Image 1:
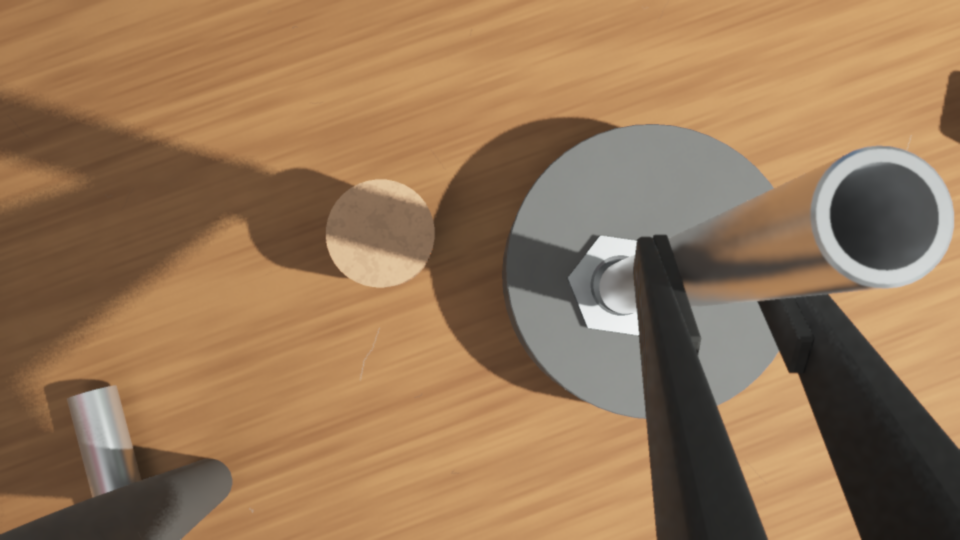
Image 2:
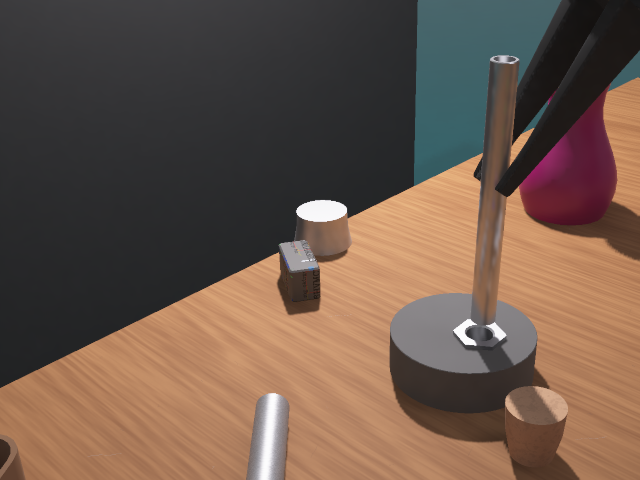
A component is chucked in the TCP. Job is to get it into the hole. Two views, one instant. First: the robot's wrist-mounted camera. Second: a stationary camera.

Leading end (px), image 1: (625, 287)
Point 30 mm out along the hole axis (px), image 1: (645, 278)
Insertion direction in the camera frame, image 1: [-0.02, 0.07, 1.00]
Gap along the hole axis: 8.8 mm
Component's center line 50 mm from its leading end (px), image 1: (670, 275)
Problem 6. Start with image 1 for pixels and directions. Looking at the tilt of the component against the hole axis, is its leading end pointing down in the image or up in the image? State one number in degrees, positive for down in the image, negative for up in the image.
0
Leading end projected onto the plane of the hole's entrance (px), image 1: (619, 289)
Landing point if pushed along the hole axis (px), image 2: (481, 332)
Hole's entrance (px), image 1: (621, 285)
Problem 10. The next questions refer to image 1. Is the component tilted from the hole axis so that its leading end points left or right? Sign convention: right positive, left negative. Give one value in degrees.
1
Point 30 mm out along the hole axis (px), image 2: (483, 283)
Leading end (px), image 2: (482, 318)
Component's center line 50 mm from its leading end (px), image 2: (490, 233)
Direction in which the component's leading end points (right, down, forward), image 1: [0.00, 0.07, 1.00]
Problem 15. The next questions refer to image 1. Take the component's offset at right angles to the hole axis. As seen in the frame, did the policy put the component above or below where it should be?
Below
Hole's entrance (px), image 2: (479, 332)
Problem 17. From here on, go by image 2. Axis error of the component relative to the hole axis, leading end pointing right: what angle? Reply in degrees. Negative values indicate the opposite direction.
-1
